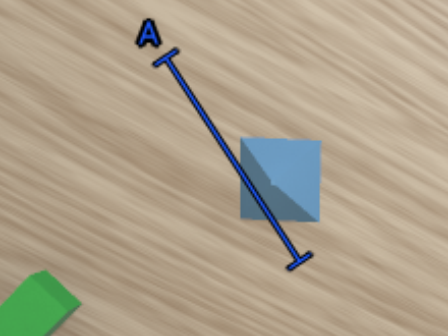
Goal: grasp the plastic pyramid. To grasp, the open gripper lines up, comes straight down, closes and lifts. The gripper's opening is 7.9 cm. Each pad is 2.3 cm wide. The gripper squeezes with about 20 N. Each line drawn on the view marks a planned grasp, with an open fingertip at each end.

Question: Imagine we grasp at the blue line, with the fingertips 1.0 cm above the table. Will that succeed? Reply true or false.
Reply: false
